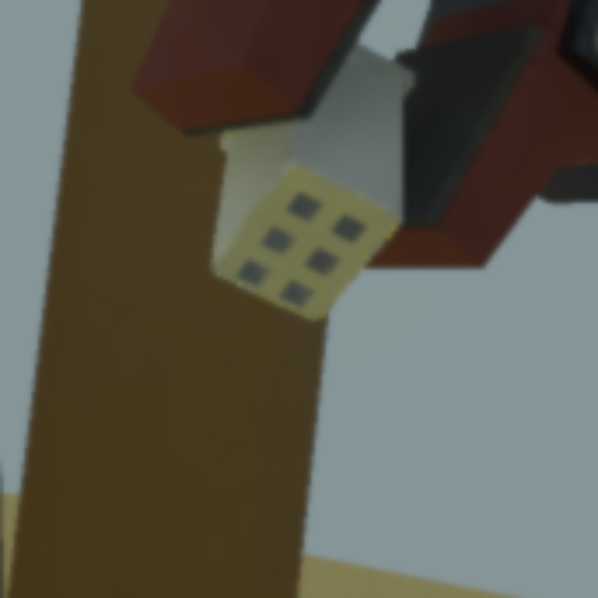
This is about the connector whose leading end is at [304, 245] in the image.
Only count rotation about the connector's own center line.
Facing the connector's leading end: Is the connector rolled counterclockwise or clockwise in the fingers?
Counterclockwise
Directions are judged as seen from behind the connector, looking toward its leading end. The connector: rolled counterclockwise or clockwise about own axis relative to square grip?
Clockwise
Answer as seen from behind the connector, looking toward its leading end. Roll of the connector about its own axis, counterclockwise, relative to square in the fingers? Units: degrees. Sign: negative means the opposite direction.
-14.5
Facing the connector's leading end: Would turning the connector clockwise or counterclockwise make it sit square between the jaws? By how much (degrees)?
14.5 degrees clockwise
